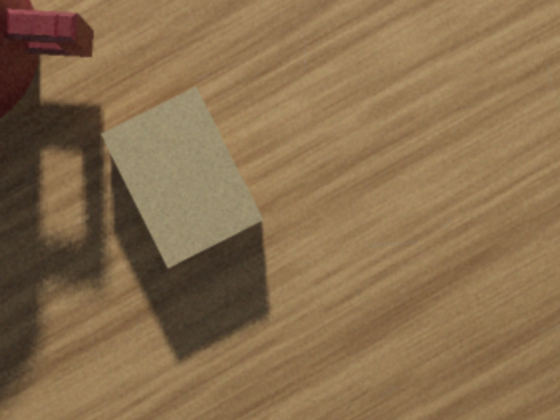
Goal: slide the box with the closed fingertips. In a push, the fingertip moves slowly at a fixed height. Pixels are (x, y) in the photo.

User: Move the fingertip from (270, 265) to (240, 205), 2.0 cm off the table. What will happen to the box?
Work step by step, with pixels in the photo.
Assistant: In the photo, it goes mostly up.
The center of mass is at (183, 177).
The push's line passes right of the center of mass.
Pushing up, right of the center of mass, turns it counterclockwise.
Answer: It slides, and turns counterclockwise by about 10° (seen from above).
